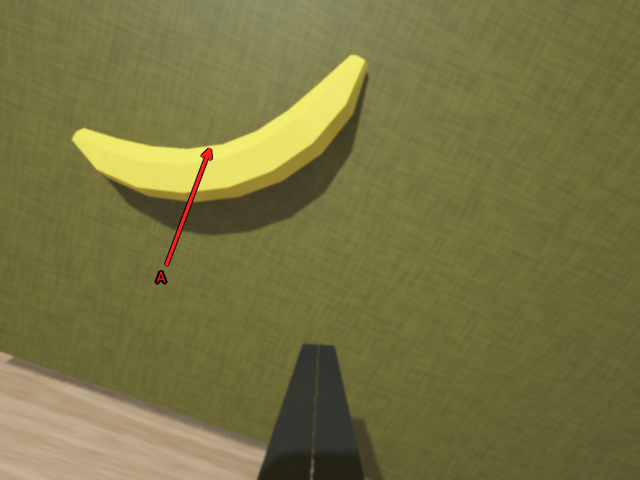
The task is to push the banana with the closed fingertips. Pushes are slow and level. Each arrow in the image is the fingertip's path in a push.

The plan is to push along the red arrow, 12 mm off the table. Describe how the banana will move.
It slides, and turns clockwise by about 10° (seen from above).

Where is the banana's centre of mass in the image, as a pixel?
(226, 154)
